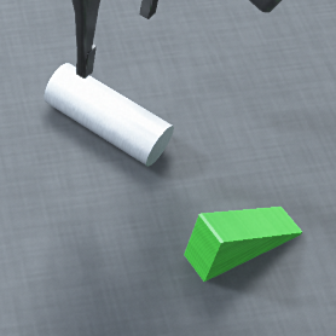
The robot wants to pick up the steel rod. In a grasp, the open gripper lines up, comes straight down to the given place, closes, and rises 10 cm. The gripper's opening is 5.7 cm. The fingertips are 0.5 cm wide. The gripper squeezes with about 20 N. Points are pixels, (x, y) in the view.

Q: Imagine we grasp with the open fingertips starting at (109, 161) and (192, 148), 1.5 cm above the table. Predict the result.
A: It slips out as the fingers close.
